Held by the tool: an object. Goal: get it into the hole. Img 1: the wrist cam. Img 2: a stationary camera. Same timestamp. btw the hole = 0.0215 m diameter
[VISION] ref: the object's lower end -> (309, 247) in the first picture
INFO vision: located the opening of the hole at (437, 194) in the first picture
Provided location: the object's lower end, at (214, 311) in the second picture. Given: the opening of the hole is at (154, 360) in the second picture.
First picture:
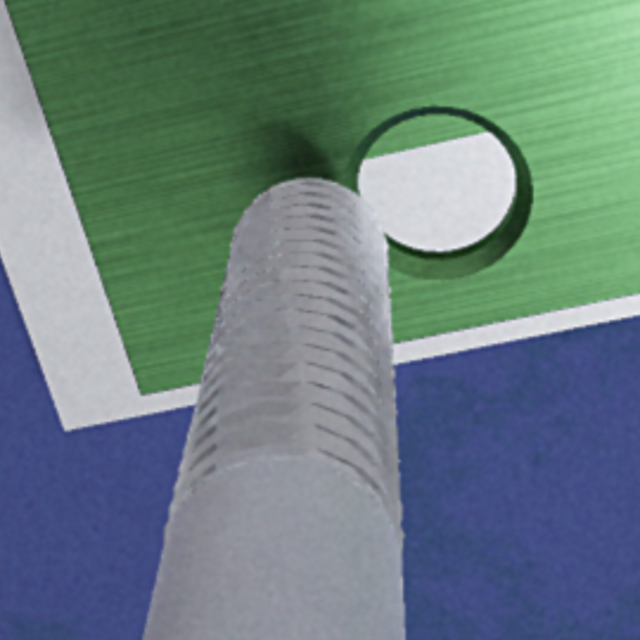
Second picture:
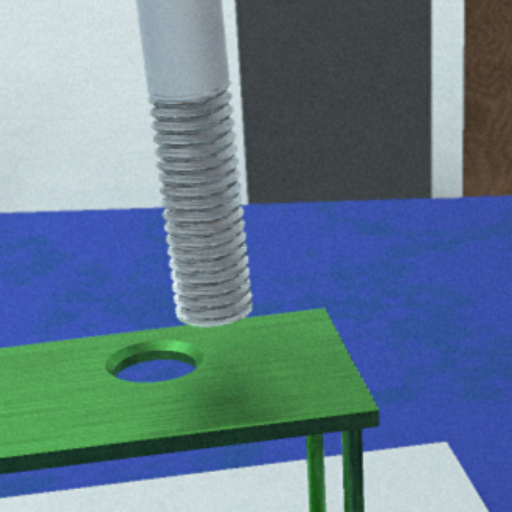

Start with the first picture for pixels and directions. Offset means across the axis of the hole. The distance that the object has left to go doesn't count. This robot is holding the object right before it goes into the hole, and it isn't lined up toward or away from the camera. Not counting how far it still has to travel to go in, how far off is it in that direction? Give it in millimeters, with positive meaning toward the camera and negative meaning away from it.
-2 mm

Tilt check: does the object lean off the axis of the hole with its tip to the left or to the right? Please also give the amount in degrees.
Left, 2°

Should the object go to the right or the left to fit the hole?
It should go to the right.

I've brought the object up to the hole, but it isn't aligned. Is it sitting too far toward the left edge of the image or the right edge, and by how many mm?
The left edge, 16 mm

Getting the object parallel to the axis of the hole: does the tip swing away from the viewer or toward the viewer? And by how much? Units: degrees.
Toward, 2°
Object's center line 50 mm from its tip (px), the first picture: (287, 499)
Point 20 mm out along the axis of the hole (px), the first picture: (442, 266)
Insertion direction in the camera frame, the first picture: [0.07, -0.27, 0.96]
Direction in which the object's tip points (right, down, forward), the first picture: [0.04, -0.24, 0.97]
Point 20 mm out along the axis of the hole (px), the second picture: (147, 288)
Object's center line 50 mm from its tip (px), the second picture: (192, 118)
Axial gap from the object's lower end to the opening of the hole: 13 mm
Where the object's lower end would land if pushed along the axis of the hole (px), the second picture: (218, 356)
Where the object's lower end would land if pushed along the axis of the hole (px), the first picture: (316, 204)

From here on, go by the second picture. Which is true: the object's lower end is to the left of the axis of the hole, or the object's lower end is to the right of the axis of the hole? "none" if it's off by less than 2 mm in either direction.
Right
